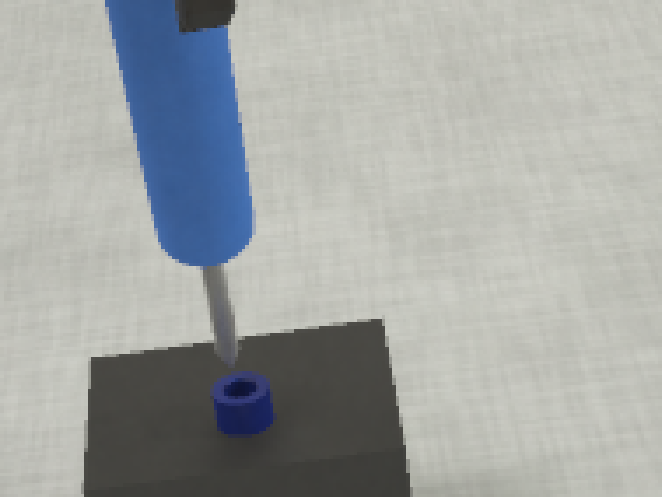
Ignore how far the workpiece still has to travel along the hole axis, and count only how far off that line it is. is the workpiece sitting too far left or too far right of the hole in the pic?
too far left
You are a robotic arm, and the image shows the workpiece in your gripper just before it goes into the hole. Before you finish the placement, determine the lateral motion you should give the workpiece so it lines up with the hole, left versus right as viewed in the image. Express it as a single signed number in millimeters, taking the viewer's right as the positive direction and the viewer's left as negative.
+0.7 mm
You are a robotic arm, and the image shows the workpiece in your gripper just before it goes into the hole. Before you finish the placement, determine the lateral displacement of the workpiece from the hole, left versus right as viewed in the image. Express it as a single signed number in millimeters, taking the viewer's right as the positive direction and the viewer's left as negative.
-0.7 mm
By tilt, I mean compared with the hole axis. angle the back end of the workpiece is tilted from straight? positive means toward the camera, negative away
+27.0°
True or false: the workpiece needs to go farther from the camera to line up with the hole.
False
